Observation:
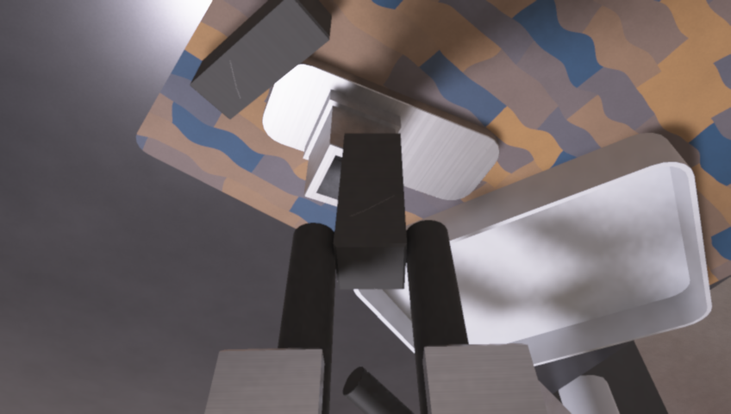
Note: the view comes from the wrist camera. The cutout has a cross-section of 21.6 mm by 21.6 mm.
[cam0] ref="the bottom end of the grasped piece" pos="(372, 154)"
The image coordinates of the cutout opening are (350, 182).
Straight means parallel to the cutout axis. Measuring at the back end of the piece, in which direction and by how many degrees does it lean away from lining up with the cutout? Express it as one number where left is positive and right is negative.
+2°
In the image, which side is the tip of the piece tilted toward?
Right
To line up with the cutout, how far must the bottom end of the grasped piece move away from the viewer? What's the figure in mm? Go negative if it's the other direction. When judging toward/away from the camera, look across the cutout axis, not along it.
14.7
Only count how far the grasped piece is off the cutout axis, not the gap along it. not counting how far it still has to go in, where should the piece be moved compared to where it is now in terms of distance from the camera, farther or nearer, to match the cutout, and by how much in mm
farther, 14.7 mm
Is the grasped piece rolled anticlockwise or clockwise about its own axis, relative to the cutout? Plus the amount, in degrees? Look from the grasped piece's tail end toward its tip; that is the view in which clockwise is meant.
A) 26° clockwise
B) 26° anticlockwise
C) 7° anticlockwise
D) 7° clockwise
B
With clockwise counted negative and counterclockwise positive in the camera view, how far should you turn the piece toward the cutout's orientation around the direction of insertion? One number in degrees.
-26°
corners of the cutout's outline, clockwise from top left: (335, 154), (385, 172), (363, 208), (315, 193)
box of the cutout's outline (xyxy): [315, 154, 385, 208]
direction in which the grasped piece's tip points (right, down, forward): [0.02, -0.67, 0.74]
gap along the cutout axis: 0.6 mm
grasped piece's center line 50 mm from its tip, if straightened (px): (376, 254)
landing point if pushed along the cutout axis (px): (372, 153)
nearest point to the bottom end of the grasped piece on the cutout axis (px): (350, 183)
